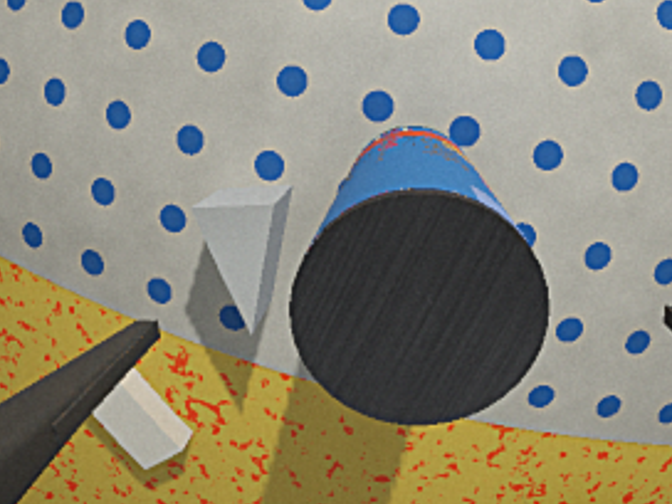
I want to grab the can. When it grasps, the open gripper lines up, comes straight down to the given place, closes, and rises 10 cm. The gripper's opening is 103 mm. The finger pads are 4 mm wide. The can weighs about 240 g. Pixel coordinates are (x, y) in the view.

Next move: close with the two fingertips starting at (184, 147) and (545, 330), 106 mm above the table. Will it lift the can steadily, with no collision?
Yes
